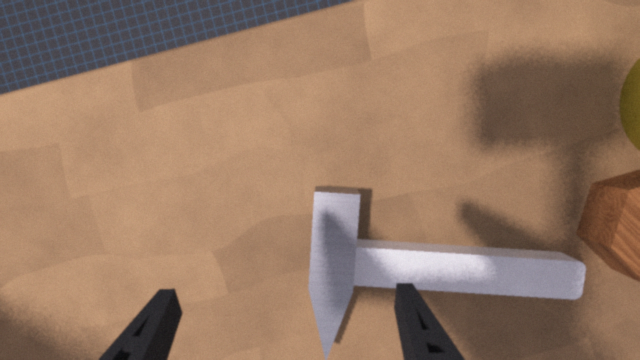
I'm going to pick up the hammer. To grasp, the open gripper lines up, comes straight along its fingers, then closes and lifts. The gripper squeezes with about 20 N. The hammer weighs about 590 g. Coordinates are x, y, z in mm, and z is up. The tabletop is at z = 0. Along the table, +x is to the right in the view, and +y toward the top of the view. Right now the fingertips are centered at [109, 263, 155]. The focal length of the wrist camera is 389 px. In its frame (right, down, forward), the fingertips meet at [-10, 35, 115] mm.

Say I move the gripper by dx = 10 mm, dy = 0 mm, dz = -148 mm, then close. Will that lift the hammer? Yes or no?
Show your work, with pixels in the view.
Open fingertips: [274, 208] and [369, 205]
Their height above the table: 7 mm
Way in: clear.
The fingers overlap it by 26 mm from their tips.
Width at the pads: 28 mm
Once gripped, the pads press on it head-on.
Weight: about 590 g
Center of mass: [342, 257]
The pads can hold that.
Answer: Yes

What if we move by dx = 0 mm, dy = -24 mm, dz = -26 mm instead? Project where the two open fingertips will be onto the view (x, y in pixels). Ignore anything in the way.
[207, 333] and [380, 329]

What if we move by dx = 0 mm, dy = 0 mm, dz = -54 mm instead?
[224, 248] and [372, 244]

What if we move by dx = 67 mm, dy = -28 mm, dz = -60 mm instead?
[376, 304] and [517, 300]
